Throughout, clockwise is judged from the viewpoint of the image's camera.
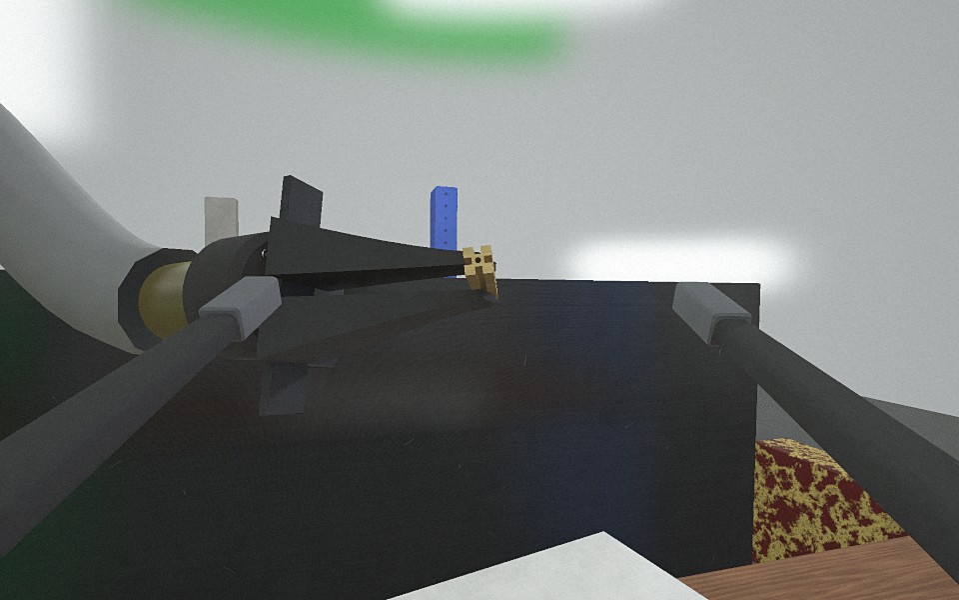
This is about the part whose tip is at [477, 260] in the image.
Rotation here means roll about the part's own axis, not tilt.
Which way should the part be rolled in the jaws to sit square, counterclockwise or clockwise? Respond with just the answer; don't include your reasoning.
clockwise
